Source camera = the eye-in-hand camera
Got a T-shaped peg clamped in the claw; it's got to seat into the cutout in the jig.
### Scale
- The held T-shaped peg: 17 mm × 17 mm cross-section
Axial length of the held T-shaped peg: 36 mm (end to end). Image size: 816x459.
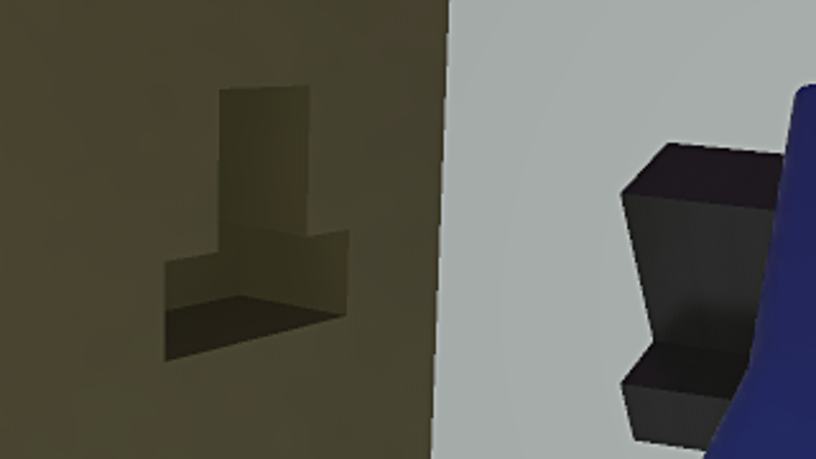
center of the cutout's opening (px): (264, 214)
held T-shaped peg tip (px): (666, 272)
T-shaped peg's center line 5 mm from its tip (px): (731, 280)
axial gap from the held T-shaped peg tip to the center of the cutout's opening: 34.0 mm
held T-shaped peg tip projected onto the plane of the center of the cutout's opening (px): (264, 201)
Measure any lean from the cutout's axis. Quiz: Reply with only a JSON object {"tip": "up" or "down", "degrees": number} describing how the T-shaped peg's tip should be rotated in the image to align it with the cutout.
{"tip": "up", "degrees": 3}
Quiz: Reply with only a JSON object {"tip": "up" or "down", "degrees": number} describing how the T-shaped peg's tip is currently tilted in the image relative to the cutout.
{"tip": "down", "degrees": 3}
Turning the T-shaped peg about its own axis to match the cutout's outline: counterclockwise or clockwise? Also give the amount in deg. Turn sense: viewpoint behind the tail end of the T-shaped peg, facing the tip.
25° clockwise
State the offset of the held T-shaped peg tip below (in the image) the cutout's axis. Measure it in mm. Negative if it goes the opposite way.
-1.0
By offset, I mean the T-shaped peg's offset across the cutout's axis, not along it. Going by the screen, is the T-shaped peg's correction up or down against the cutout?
The correction is down on the screen.
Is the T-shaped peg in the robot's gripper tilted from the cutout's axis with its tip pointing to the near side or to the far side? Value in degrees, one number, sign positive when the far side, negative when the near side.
1
